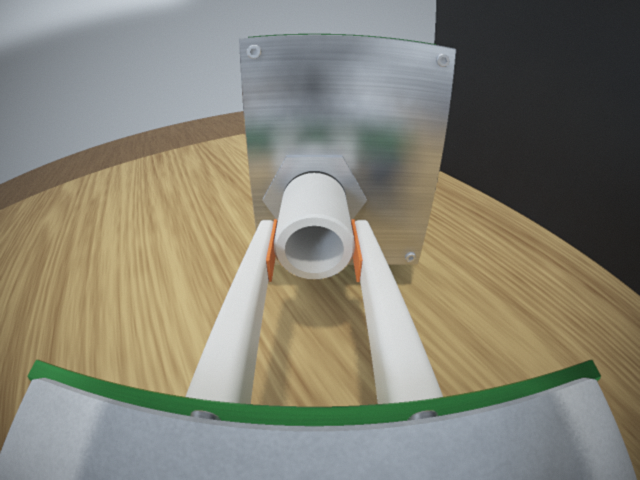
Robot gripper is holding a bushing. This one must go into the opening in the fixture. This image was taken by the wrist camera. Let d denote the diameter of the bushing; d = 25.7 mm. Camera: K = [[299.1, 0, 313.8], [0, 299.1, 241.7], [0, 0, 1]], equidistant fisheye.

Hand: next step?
It's lined up and straight, so push it straight in.
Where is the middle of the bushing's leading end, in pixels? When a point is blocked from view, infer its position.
[314, 202]
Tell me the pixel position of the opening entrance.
[314, 200]
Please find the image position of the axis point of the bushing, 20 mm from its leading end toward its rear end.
[314, 229]
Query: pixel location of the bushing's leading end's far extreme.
[314, 229]
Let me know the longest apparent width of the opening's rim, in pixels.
63
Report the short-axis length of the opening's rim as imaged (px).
56
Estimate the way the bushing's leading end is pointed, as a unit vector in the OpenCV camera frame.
[0.00, -0.58, 0.81]
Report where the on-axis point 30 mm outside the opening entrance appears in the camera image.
[314, 243]
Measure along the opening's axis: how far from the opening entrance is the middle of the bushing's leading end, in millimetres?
2 mm
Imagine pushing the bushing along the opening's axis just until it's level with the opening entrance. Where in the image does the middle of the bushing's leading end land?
[314, 200]
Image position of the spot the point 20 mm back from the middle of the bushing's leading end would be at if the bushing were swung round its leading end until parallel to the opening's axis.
[314, 229]
